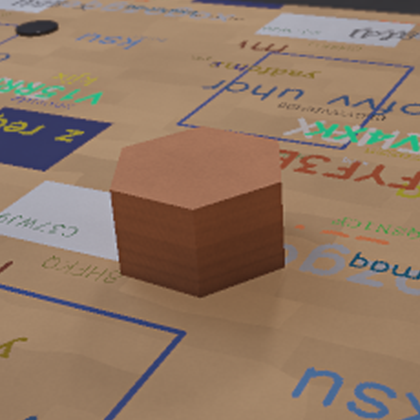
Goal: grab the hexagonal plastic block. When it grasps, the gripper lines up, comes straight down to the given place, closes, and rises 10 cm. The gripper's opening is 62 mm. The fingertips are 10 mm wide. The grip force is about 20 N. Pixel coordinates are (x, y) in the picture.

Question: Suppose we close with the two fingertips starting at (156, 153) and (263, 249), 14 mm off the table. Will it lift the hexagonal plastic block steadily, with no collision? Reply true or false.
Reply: true
